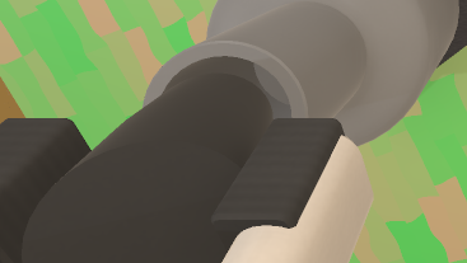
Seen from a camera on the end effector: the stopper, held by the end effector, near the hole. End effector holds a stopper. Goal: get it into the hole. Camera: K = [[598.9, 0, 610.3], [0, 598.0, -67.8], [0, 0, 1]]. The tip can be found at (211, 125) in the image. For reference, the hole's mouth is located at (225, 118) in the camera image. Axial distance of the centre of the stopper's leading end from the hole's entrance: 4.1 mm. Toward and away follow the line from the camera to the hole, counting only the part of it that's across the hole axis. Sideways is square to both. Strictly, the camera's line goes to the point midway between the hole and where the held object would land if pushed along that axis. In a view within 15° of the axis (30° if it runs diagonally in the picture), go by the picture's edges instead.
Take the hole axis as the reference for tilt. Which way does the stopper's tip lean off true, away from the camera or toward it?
Away

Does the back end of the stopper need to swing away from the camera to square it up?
Yes
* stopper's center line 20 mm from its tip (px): (182, 177)
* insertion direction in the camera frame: [-0.10, -0.08, 0.99]
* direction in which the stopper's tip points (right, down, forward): [-0.40, -0.08, 0.91]
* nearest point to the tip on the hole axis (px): (212, 127)
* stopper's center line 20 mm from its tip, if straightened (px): (134, 181)
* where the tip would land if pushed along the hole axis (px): (224, 116)
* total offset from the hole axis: 0.3 mm
